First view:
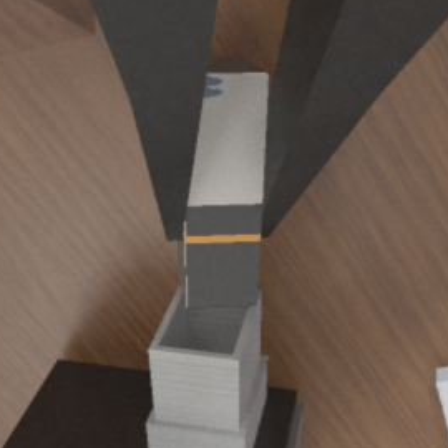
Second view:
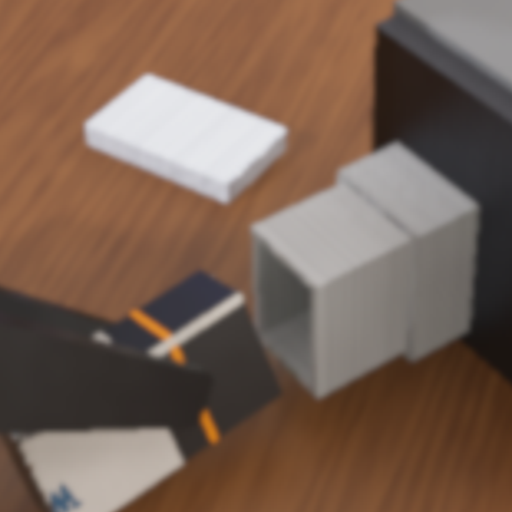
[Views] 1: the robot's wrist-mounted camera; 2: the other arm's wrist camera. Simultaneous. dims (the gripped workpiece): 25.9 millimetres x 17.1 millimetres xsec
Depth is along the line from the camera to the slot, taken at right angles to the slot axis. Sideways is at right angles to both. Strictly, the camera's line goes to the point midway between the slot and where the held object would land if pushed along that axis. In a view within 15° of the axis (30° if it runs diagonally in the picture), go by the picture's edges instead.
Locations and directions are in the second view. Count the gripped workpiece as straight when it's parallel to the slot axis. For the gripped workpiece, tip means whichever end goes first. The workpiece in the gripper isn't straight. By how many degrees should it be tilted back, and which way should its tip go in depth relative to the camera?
7°, tip away from the camera
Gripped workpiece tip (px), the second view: (242, 330)
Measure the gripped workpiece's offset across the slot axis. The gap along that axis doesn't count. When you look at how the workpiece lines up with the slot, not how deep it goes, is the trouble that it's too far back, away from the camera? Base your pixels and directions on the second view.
Yes
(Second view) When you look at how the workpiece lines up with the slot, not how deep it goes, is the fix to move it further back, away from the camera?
No
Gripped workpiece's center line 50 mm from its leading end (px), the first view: (218, 76)
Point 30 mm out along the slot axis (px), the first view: (204, 214)
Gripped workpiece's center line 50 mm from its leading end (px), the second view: (36, 466)
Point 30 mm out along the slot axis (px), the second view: (163, 375)
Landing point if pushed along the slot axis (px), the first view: (215, 316)
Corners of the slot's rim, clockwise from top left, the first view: (185, 286), (253, 293), (232, 354), (158, 345)
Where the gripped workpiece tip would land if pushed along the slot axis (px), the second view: (279, 311)
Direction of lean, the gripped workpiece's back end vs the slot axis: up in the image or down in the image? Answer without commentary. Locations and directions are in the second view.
Down
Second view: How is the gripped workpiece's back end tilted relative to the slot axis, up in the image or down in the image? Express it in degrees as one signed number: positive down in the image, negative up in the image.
6
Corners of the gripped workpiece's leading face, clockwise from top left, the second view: (203, 270), (240, 293), (282, 391), (243, 365)
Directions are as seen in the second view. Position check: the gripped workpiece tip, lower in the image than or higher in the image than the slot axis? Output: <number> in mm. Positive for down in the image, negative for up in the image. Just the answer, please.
-1
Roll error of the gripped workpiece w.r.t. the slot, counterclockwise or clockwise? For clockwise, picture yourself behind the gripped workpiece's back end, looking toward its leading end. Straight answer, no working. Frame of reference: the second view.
Counterclockwise
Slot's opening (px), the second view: (284, 312)
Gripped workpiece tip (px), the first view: (215, 286)
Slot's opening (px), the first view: (207, 318)
